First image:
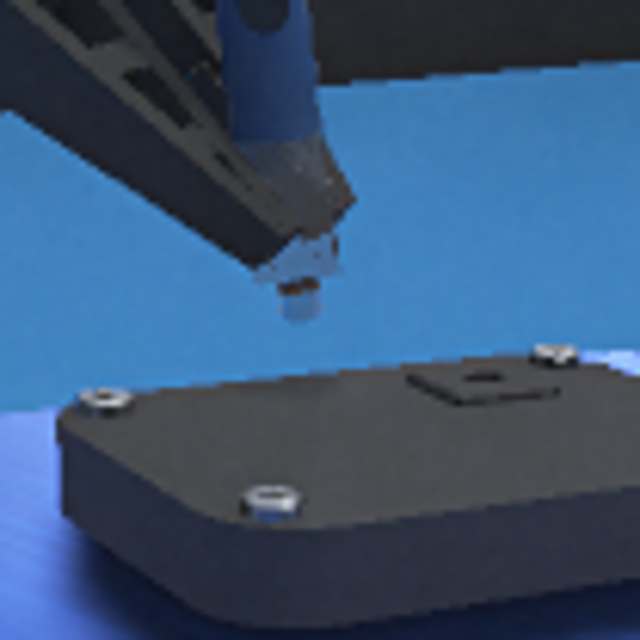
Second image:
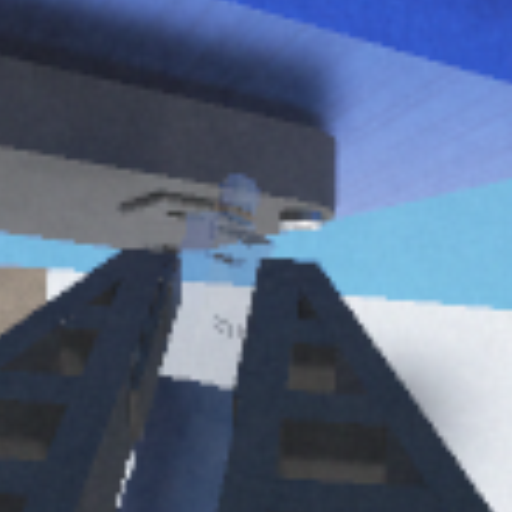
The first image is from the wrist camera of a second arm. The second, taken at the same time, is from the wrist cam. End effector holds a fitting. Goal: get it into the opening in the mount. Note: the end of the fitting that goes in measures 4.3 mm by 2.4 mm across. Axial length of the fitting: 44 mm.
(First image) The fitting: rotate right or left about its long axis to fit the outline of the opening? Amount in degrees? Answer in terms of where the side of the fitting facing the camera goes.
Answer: Hard to tell from this view: somewhere between 11° right and 45° right. A closer look or another angle would help.
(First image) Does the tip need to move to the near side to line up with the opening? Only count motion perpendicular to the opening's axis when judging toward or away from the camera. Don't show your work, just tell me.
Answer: yes
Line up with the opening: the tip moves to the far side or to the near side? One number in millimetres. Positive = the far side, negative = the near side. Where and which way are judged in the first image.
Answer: -17
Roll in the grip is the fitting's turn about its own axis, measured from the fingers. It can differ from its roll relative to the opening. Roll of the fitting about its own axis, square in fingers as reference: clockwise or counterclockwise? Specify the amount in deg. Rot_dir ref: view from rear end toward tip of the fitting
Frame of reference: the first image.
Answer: Can't tell exactly from this view: somewhere between 26° counterclockwise and 59° counterclockwise. I'd look again from closer, or from another side.
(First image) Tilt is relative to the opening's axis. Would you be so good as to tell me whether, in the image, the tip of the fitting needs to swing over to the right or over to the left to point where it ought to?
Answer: It needs to swing 8° over to the left.
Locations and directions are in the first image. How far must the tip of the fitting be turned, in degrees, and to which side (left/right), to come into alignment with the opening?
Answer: 8 degrees, left
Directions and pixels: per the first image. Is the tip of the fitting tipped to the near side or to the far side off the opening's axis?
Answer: far side
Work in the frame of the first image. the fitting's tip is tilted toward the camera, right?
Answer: no
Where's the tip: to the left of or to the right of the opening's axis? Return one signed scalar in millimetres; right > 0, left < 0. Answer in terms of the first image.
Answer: -18
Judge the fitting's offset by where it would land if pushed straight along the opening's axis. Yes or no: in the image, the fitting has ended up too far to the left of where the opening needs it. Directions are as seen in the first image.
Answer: Yes
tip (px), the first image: (303, 319)
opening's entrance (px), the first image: (483, 377)
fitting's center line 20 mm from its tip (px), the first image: (277, 130)
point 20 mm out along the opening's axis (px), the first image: (491, 175)
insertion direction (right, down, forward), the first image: [-0.07, 0.92, 0.38]
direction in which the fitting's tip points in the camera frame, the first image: [0.06, 0.87, 0.48]
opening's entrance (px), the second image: (185, 215)
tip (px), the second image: (243, 179)
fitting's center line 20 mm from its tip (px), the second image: (199, 388)
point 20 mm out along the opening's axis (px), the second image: (176, 392)
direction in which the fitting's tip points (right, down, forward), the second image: [0.18, -0.95, 0.26]
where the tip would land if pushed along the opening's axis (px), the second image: (243, 169)
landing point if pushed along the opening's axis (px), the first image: (303, 328)
